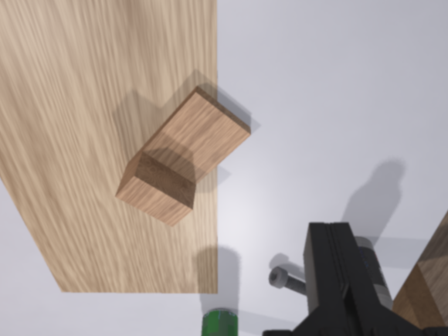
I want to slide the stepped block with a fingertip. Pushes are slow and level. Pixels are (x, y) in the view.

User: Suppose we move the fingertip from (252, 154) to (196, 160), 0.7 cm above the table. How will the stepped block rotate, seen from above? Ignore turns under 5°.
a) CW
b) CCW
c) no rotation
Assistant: b
